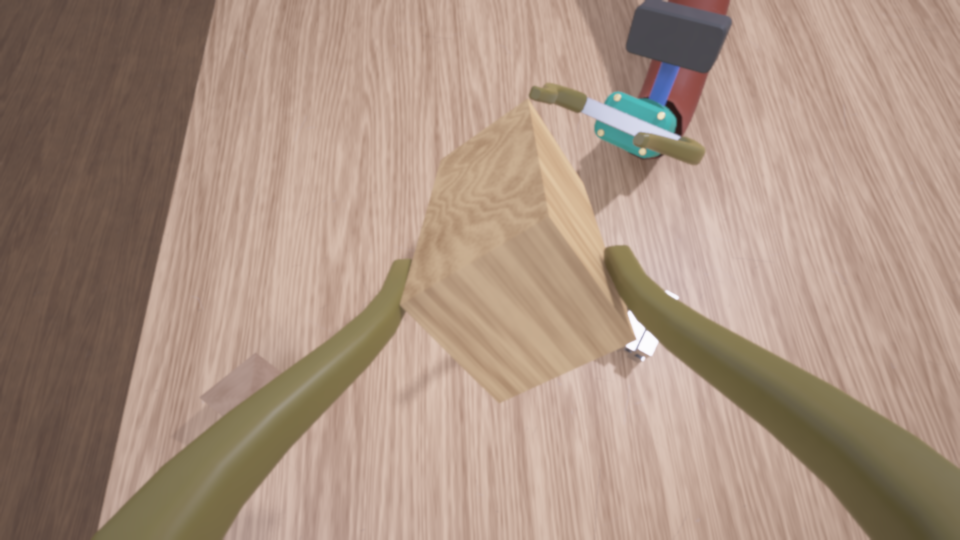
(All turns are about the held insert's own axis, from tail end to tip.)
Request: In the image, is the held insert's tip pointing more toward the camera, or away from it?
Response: Away
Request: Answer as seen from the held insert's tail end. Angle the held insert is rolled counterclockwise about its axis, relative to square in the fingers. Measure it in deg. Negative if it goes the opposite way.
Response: +31
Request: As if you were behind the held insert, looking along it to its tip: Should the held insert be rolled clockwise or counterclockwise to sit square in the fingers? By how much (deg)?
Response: Clockwise, 31 degrees
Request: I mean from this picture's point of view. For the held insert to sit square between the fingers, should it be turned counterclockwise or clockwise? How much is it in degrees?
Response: Clockwise, 31 degrees
